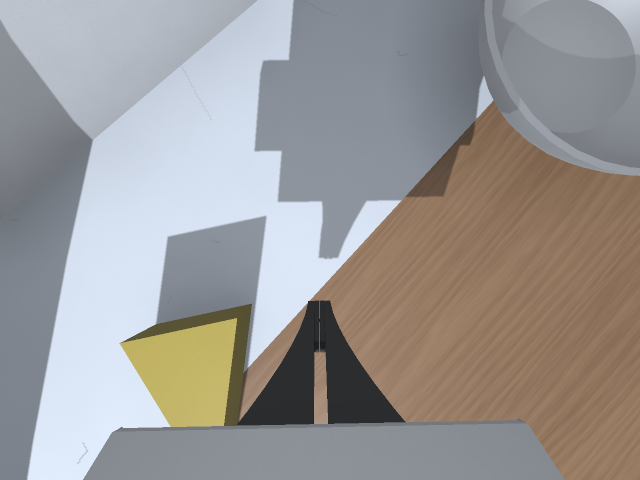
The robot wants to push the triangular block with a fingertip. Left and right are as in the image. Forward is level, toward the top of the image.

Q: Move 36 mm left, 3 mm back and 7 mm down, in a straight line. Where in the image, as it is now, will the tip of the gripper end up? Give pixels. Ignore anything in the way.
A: (245, 308)

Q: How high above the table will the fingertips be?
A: 8 mm

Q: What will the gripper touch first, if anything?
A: The triangular block

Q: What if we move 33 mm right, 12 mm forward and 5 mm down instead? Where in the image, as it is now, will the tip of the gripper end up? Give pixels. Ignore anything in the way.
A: (386, 277)

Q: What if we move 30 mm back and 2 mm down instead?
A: (319, 367)
